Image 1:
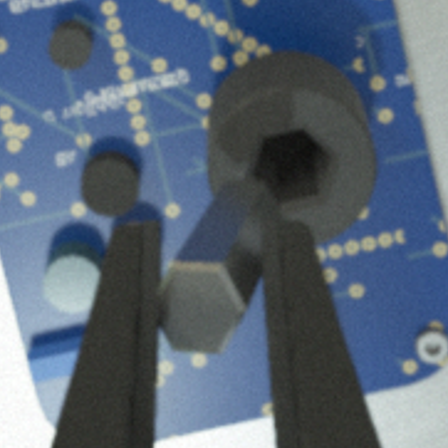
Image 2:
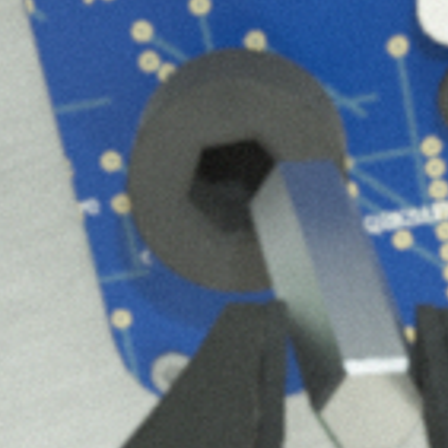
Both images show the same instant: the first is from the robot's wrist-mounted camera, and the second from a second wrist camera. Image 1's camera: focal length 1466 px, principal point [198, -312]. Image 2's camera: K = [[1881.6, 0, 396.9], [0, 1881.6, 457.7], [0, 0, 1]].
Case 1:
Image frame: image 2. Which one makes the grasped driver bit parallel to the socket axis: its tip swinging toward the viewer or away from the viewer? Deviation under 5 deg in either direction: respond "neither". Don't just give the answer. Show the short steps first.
Tip at [302, 200]
30 mm back along its center line: [367, 391]
If it were straight, that would be at [301, 325]
The difference has a component of 67.8 px away from the viewer
At about 12.26 px/mm, that's 67.8 / 12.26 = 5.5 mm
Its tail end leans asin(5.5 / 30) = 11° that way, so its tip points toward the viewer
So: away
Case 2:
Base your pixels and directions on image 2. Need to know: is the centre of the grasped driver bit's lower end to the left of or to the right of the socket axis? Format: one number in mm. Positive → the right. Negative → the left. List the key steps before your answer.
Tip at [302, 200], socket at [237, 190]
Gap along the axis ≈ 8.3 mm
Pushed straight in, it lands at [302, 172]
Its miss has a component of 63.4 px to the right
Scale that way ≈ 10.8 px/mm
Offset = 63.4 / 10.8 = 5.9 mm
So: 5.9
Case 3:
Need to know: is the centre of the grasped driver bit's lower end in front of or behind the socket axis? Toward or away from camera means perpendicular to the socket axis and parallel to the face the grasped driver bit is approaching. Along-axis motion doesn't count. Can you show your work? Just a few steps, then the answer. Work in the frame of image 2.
Image 2: tip at [302, 200], socket at [237, 190]
Image 1: tip at [245, 216], socket at [292, 169]
Let g be the gap along the axis, d the offset away from image 2's camera, and s the offset to the right in image 2
s ≈ 5.9 mm
In image 2 it looks 0.2 mm out along the axis: 0.3 g + 0.95 d - 0.05 s = 0.2
In image 1 it looks 4.4 mm out along the axis: 0.41 g - 0.9 d - 0.15 s = 4.4
Solving: g = 8.3 mm, d = -2.1 mm
So: in front
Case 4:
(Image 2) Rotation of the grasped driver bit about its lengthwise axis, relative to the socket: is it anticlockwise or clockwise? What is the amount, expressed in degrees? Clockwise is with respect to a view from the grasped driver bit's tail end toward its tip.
13 deg clockwise
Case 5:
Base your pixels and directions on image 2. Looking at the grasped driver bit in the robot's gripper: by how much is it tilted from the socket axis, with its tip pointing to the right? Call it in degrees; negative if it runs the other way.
-10
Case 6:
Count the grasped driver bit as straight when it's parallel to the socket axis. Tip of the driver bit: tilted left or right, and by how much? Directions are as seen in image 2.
Left by 10°
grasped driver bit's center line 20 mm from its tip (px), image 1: [217, 269]
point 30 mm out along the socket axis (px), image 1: [311, 297]
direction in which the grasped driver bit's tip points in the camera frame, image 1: [0.18, 0.08, 0.98]
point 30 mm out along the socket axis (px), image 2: [225, 306]
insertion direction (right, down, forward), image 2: [-0.04, -0.43, 0.90]
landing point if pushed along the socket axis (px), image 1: [243, 185]
